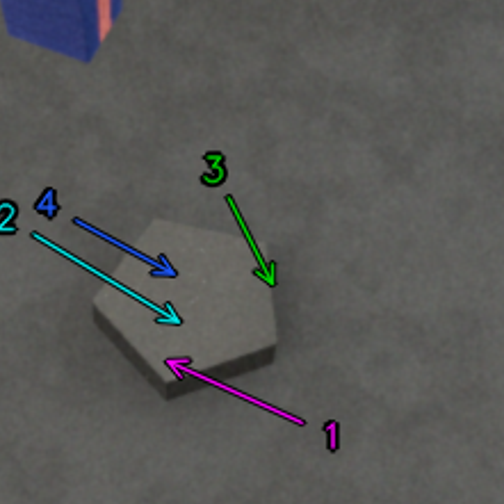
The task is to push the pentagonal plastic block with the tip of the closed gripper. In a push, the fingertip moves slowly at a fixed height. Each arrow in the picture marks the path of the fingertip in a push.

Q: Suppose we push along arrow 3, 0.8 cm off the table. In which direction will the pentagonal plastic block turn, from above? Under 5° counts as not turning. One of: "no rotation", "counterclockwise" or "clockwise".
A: clockwise
